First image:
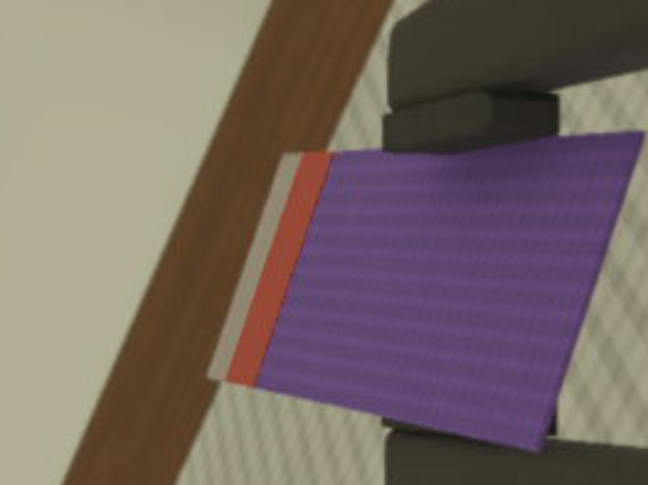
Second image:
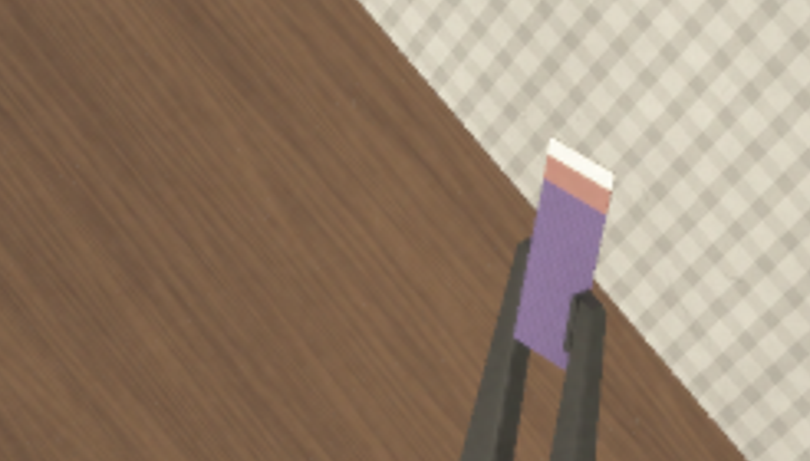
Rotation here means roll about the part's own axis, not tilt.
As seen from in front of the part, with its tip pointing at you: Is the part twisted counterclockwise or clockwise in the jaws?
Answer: Counterclockwise
